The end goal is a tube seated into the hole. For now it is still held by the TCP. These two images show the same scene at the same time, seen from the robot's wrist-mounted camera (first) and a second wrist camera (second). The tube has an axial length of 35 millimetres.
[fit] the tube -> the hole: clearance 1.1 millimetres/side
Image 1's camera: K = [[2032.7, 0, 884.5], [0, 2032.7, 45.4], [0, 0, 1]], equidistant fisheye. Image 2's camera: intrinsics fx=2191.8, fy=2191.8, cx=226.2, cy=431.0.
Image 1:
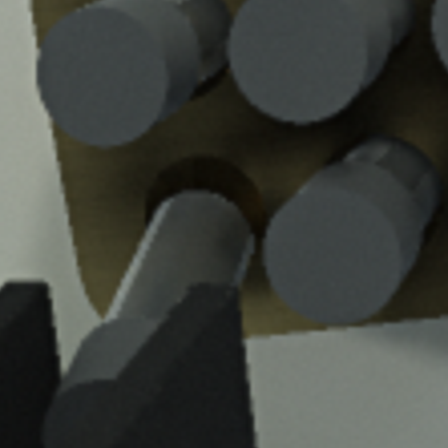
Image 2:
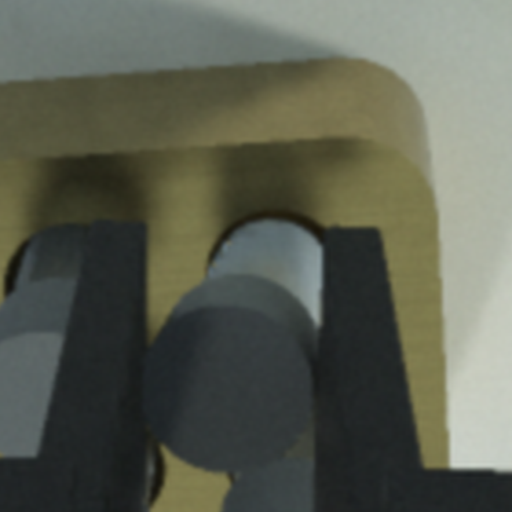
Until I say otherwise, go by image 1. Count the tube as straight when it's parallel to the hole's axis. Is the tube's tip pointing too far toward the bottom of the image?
No
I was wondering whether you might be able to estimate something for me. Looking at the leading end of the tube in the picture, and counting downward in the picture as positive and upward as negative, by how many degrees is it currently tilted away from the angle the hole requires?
-11°
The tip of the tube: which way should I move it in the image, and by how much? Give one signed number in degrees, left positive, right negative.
-4°
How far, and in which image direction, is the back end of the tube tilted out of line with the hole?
4° to the right
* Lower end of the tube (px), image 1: (203, 234)
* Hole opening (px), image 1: (205, 218)
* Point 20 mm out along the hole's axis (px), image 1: (137, 278)
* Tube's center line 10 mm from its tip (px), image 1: (181, 286)
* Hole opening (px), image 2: (276, 276)
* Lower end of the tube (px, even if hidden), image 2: (272, 275)
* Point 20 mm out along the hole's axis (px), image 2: (270, 387)
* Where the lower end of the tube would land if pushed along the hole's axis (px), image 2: (273, 265)
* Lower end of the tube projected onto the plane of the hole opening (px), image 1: (209, 228)
